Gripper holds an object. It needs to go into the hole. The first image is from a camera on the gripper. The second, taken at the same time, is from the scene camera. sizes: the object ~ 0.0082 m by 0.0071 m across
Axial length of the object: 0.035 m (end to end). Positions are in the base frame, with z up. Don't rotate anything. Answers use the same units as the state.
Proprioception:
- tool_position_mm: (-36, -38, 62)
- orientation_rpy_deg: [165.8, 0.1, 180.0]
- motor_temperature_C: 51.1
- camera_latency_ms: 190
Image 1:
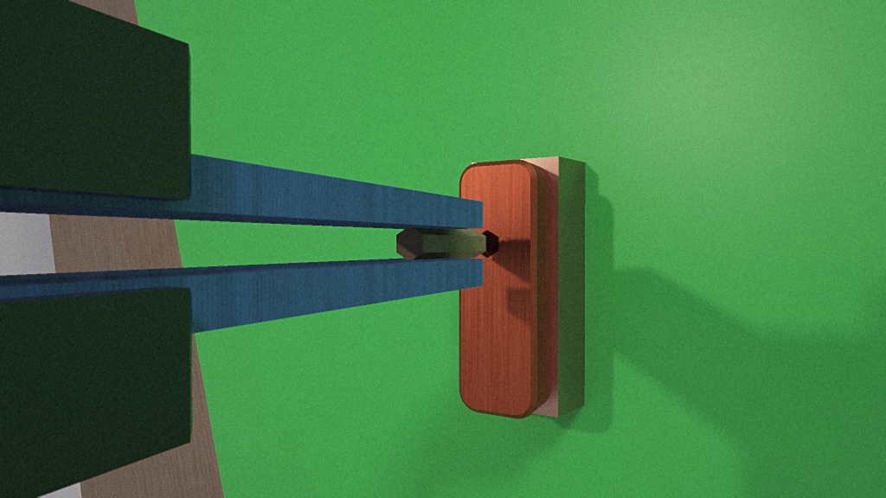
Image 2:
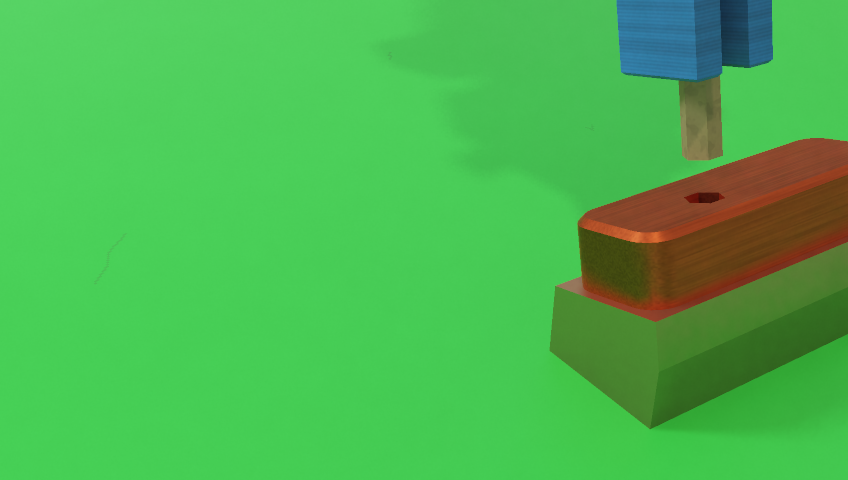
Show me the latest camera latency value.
190 ms
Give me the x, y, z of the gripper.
(-36, -38, 62)
